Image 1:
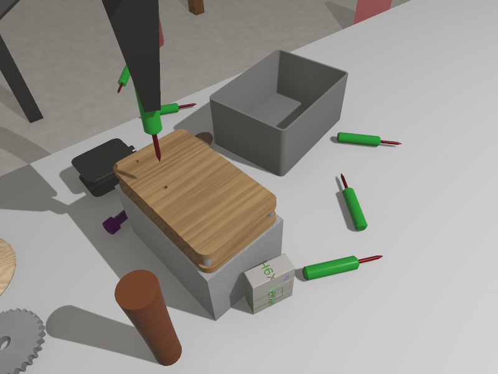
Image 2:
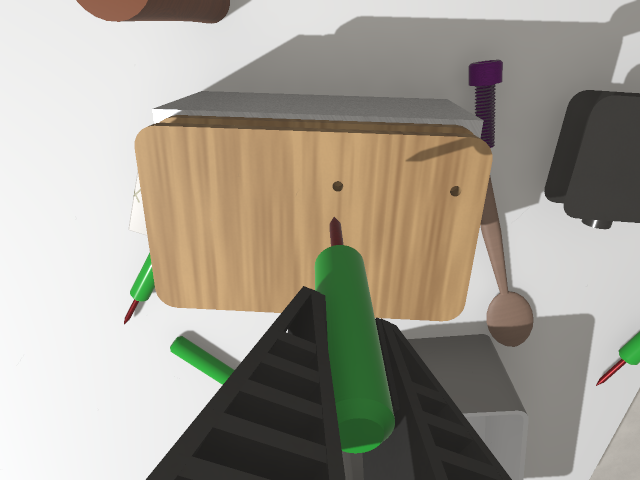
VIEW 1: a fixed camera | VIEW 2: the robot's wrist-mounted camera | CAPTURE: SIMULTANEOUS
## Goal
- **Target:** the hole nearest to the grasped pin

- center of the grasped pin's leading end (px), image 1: [159, 161]
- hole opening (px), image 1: [164, 187]
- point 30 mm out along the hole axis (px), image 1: [156, 158]
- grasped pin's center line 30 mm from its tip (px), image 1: [152, 125]
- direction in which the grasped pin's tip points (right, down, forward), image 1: [0.01, 0.76, 0.65]
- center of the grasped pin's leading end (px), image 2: [334, 217]
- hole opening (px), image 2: [337, 186]
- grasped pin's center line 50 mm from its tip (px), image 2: [345, 327]
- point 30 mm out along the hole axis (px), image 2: [336, 217]
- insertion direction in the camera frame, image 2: [0.05, -0.41, 0.91]
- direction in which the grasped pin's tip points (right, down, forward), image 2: [-0.02, -0.49, 0.87]
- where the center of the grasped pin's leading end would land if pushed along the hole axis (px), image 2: [336, 189]
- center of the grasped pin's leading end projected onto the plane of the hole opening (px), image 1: [166, 186]
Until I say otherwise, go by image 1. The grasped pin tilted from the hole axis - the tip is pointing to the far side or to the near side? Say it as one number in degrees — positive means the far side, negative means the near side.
-6
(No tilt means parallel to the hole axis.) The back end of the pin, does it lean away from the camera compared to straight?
Yes
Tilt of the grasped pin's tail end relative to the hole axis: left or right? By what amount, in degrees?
right, 3°
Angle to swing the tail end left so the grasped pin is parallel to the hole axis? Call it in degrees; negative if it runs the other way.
3
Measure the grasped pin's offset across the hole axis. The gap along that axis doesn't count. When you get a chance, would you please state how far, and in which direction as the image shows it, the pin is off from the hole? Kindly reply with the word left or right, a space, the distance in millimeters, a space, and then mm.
right 1 mm
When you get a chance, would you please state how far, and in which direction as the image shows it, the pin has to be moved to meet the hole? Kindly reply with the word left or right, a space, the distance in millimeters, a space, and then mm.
left 1 mm
